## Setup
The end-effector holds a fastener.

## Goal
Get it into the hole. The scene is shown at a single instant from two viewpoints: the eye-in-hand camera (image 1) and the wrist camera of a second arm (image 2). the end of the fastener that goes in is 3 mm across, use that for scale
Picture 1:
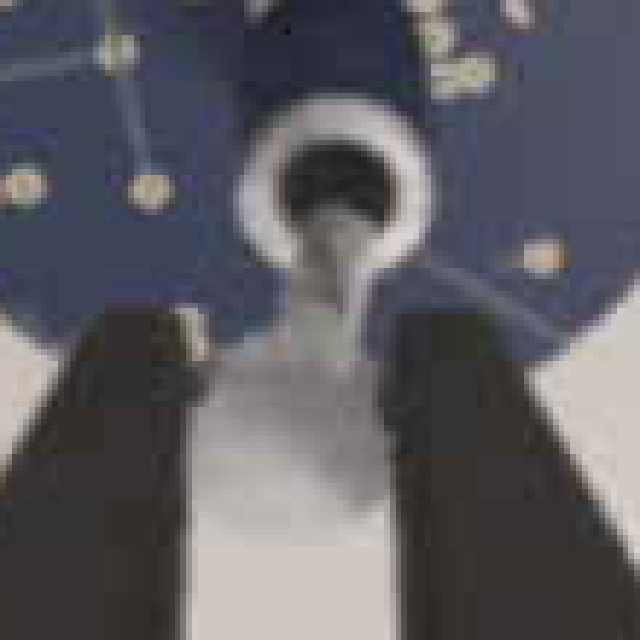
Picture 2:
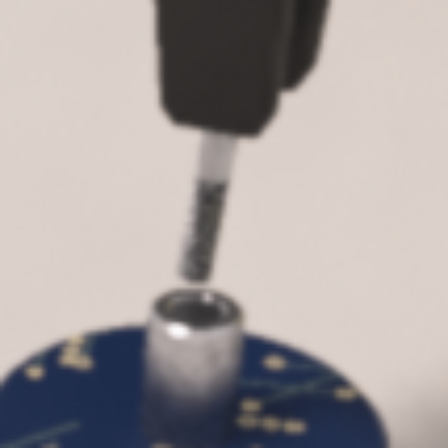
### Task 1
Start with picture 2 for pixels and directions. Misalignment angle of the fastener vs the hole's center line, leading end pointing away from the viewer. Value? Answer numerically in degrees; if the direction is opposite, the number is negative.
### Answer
-5

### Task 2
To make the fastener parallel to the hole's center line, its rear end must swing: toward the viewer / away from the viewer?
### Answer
toward

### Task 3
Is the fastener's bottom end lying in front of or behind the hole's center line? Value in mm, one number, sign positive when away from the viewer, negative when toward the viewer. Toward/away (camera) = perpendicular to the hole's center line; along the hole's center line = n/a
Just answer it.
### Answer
0.2

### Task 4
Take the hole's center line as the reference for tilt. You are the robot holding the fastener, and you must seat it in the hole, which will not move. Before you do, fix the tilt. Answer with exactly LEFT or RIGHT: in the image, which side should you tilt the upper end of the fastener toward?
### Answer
LEFT

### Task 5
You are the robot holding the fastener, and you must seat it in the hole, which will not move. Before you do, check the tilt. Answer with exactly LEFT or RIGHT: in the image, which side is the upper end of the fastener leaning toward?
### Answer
RIGHT
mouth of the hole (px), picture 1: (336, 195)
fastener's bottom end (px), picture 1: (336, 241)
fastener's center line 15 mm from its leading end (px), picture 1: (295, 419)
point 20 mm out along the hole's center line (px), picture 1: (342, 466)
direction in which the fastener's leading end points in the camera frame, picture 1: [0.10, -0.45, 0.89]
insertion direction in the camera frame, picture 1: [0.00, -0.51, 0.86]
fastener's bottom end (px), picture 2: (193, 277)
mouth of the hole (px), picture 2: (197, 308)
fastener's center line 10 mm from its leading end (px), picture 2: (215, 161)
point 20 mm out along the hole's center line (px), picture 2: (218, 76)
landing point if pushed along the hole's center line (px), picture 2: (190, 307)
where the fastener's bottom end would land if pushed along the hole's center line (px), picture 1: (335, 208)
